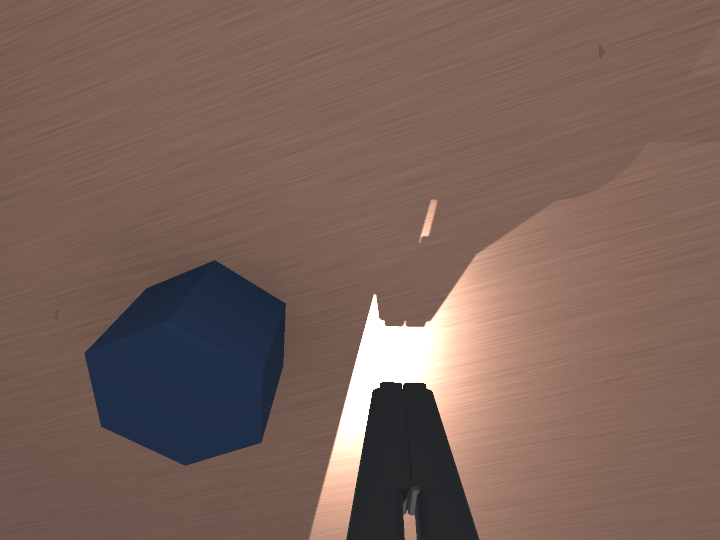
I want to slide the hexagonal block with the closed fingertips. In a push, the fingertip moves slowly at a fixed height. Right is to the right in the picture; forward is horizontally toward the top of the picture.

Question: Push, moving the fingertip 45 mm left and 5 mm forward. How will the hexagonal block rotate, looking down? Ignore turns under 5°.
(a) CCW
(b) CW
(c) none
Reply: c

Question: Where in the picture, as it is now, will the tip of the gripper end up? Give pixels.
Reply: (246, 380)

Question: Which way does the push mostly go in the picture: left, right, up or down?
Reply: left

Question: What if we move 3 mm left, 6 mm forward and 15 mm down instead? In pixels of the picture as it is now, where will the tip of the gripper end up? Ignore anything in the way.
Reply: (389, 347)

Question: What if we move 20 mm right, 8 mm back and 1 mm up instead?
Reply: (468, 419)

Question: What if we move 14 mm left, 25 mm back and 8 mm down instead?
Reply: (354, 434)

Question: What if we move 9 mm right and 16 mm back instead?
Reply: (430, 436)
